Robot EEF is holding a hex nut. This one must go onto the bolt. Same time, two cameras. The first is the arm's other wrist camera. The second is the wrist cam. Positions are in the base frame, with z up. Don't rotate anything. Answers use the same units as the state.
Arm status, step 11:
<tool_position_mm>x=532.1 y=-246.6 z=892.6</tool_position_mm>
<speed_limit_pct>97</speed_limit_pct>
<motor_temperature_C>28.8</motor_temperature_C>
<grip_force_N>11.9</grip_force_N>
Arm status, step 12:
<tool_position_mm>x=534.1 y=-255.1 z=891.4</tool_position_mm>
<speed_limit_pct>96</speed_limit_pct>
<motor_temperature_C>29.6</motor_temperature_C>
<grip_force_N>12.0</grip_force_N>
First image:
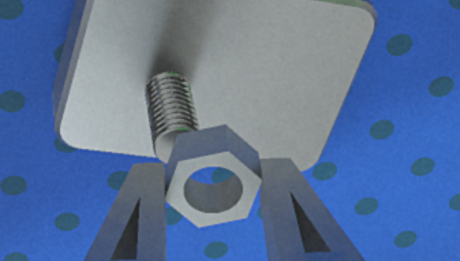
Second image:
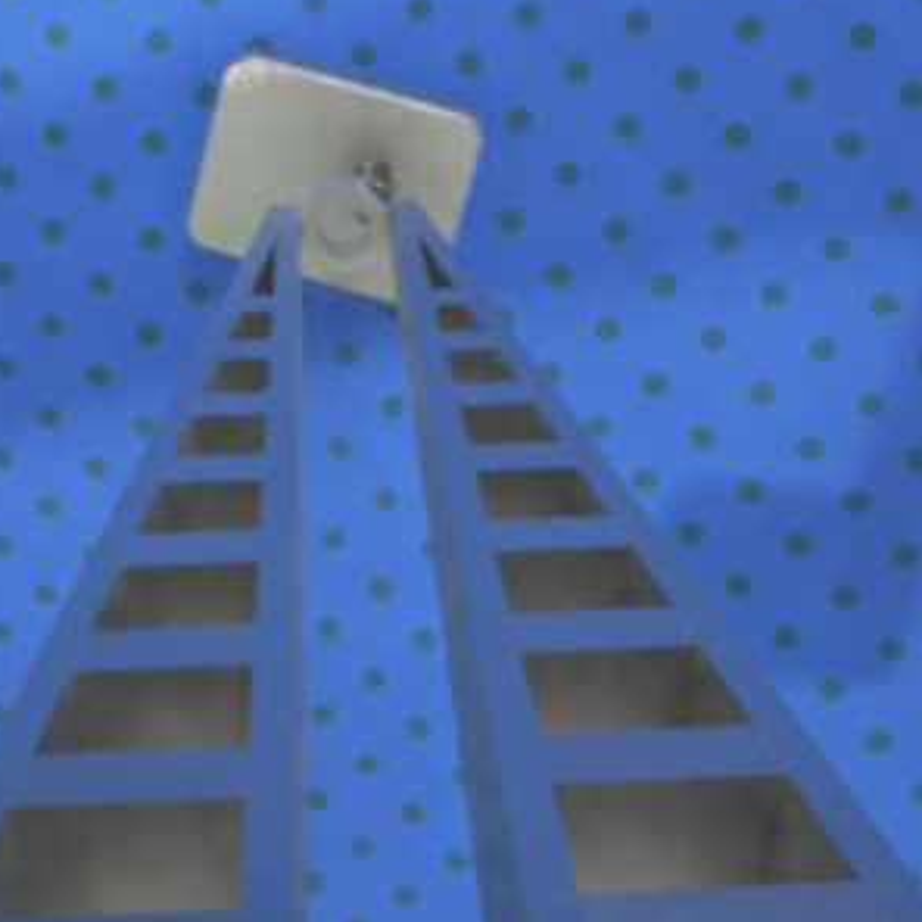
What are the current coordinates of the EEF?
x=534.1 y=-255.1 z=891.4

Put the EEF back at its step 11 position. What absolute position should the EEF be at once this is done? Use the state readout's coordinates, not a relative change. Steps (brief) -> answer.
Now at x=534.1 y=-255.1 z=891.4
Move by x=-2.0 y=8.5 z=1.2
x: 534.1 - 2.0 = 532.1
y: -255.1 + 8.5 = -246.6
z: 891.4 + 1.2 = 892.6
Answer: x=532.1 y=-246.6 z=892.6
